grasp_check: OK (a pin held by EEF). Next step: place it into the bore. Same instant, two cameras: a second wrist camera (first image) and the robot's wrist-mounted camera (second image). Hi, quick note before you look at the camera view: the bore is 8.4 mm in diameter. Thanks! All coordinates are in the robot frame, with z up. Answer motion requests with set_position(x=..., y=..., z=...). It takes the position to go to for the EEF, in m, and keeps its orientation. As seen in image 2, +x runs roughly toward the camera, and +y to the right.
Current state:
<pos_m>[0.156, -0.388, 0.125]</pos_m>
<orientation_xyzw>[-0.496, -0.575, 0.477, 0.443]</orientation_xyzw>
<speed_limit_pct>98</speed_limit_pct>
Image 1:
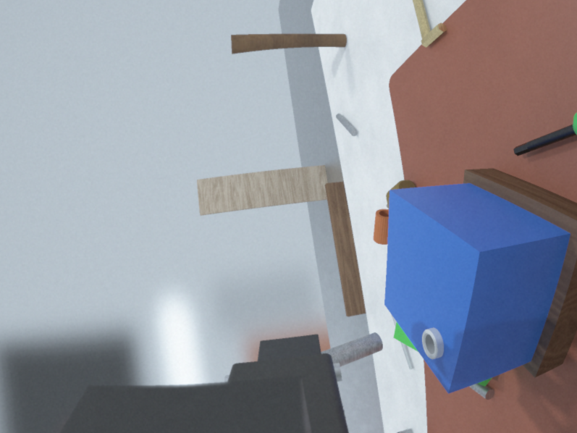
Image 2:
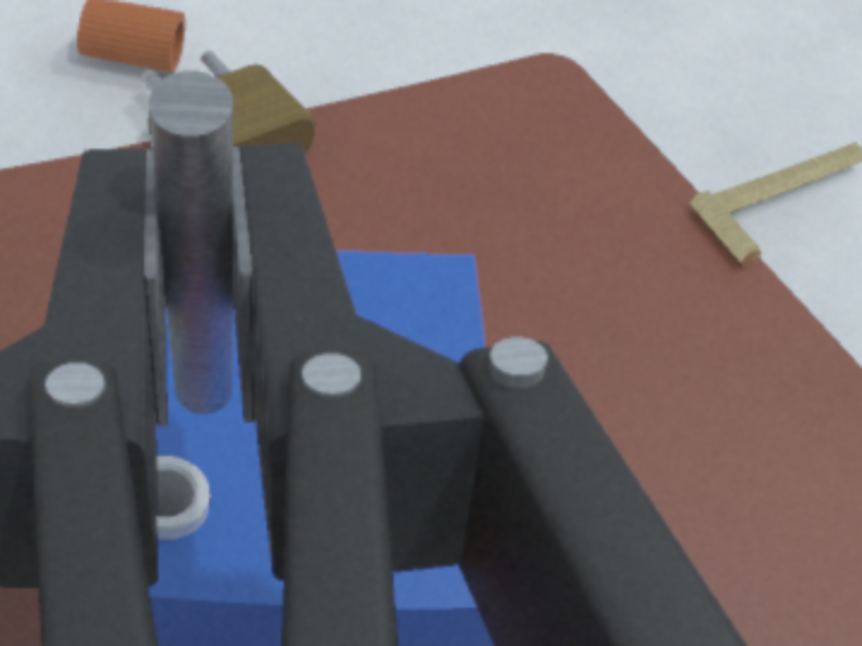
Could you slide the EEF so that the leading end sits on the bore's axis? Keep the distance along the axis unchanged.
set_position(x=0.160, y=-0.393, z=0.125)
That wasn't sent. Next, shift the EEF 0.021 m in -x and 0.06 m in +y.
set_position(x=0.135, y=-0.328, z=0.125)
